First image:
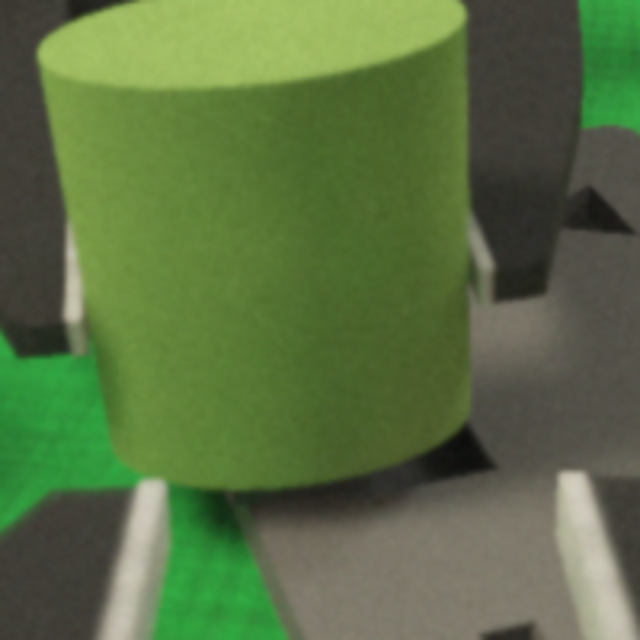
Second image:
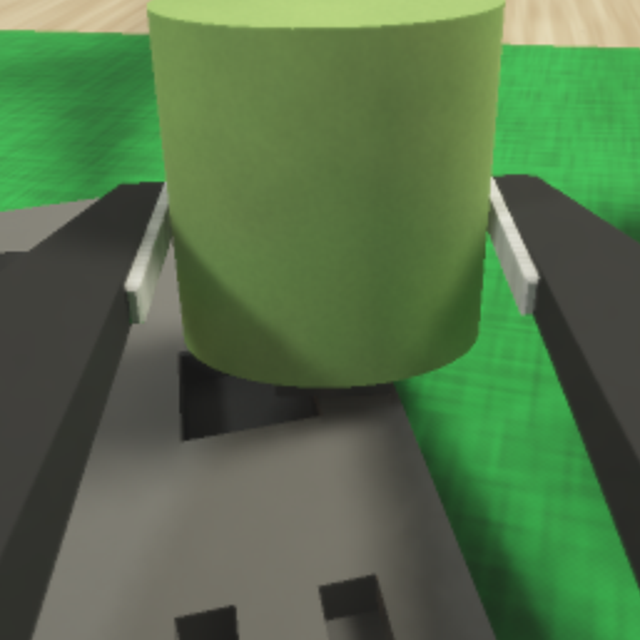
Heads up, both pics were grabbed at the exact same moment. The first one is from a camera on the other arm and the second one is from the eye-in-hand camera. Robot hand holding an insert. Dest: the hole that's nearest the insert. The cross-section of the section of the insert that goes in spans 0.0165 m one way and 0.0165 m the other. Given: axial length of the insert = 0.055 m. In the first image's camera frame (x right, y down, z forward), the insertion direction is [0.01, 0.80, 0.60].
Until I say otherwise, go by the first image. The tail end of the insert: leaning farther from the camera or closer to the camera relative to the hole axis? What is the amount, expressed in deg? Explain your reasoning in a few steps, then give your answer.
Tip at (295, 458)
50 mm back along its center line: (258, 78)
If it were straight, that would be at (281, 75)
The difference has a component of 2.5 px closer to the camera
At about 3.92 px/mm, that's 2.5 / 3.92 = 0.6 mm
Its tail end leans asin(0.6 / 50) = 1° that way, so its tip points farther from the camera
Answer: 1 degree closer

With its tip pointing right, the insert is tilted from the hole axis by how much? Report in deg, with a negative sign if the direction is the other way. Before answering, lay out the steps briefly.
Tip at (295, 458)
50 mm back along its center line: (258, 78)
If it were straight, that would be at (281, 75)
The difference has a component of 22.8 px left
At about 9.59 px/mm, that's 22.8 / 9.59 = 2.4 mm
Its tail end leans asin(2.4 / 50) = 3° that way, so its tip points right
Answer: 3

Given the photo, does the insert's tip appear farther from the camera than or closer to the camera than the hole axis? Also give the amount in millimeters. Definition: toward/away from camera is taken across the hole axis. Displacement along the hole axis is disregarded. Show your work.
The first image: tip at (295, 458), hole at (396, 439)
The second image: tip at (332, 360), hole at (245, 381)
Let g be the gap along the axis, d the offset away from the first image's camera, and s the offset to the right in the first image
s ≈ -12.6 mm
In the first image it looks -2.4 mm out along the axis: 0.81 g + 0.59 d + 0.02 s = -2.4
In the second image it looks 0.9 mm out along the axis: 0.77 g - 0.61 d + 0.18 s = 0.9
Solving: g = 0.6 mm, d = -4.4 mm
Answer: 4.4 mm closer

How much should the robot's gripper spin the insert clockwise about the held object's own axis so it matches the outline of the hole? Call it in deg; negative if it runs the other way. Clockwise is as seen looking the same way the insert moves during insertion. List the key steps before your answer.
Across its tip, its midline runs from (232, 466) to (358, 450)
Matched to the hole, that would run from (234, 473) to (356, 443)
So it's rolled about 10° clockwise
Answer: -10
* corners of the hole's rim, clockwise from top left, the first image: (303, 412), (440, 386), (494, 467), (347, 498)
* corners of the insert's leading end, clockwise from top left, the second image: (282, 330), (379, 328), (387, 394), (278, 397)
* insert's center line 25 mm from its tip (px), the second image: (329, 216)
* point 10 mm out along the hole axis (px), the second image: (238, 327)
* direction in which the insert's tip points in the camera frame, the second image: [0.02, 0.91, 0.42]
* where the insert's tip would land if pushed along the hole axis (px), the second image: (332, 363)
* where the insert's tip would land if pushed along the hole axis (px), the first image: (296, 462)

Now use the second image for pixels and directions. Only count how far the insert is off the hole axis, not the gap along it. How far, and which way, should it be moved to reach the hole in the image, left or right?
13.2 mm left

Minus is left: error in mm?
13.2 mm

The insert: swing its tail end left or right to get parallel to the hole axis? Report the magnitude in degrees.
3 degrees left
